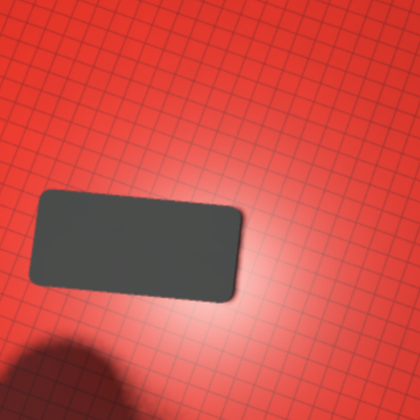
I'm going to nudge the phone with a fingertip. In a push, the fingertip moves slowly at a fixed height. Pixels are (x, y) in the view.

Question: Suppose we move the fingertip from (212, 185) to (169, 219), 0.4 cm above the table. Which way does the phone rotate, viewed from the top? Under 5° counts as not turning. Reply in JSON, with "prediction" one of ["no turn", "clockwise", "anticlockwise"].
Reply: {"prediction": "clockwise"}
